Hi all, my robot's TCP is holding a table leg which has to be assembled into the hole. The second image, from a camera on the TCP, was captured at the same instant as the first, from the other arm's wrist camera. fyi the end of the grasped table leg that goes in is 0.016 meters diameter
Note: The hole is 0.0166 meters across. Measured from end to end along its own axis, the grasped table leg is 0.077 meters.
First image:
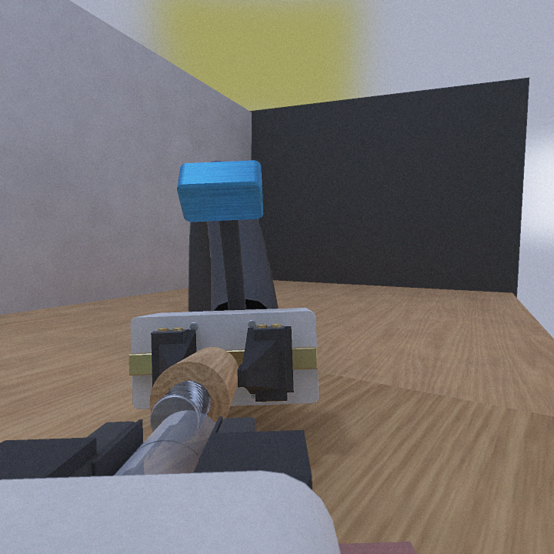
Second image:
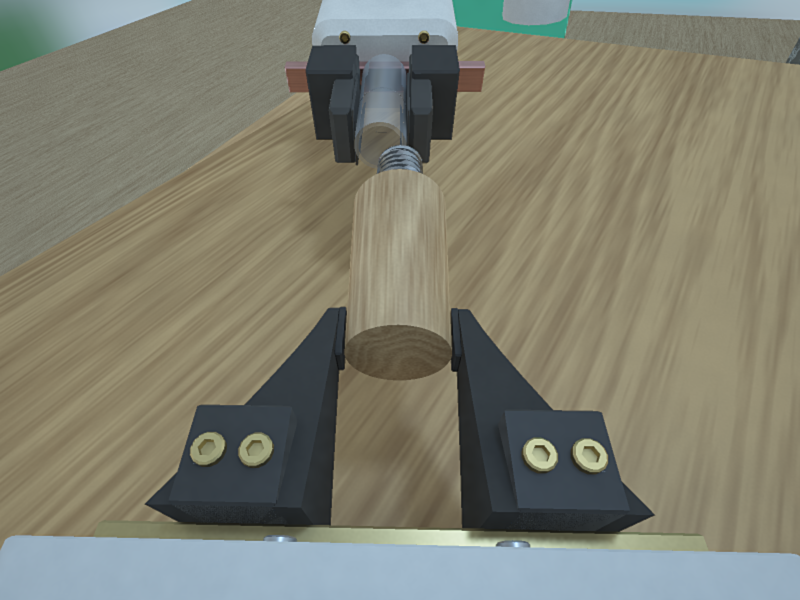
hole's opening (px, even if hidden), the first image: (188, 446)
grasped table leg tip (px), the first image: (174, 420)
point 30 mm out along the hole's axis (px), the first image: (206, 415)
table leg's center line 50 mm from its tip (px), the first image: (202, 385)
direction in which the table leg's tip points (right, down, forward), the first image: [-0.01, -0.03, -1.00]
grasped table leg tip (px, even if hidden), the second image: (400, 164)
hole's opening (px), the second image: (380, 146)
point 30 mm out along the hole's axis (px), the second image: (377, 198)
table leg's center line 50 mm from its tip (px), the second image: (398, 272)
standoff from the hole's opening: 1.51 cm
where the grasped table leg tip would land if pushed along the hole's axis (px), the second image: (400, 139)
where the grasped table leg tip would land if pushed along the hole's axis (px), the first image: (161, 436)
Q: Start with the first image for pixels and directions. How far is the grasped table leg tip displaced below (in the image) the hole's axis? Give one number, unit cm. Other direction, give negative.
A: -0.26
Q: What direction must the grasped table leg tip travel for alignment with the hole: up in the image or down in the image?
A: down
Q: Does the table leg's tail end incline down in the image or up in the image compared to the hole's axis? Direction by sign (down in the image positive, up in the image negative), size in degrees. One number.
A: 0
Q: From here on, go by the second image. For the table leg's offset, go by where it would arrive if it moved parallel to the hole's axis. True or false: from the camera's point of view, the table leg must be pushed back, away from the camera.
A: True
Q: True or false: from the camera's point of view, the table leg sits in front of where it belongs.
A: True
